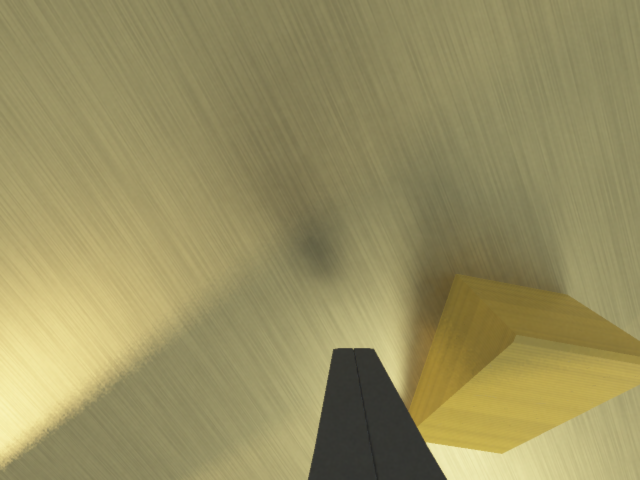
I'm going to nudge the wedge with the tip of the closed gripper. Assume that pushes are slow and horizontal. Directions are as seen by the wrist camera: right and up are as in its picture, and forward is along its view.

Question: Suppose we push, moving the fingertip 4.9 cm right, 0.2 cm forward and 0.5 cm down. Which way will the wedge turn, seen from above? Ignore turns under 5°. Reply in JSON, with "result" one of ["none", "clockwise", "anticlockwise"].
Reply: {"result": "clockwise"}

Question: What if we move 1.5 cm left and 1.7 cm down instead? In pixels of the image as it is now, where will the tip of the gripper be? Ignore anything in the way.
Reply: [301, 412]

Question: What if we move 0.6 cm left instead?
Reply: [332, 353]

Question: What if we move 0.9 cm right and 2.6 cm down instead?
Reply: [383, 444]
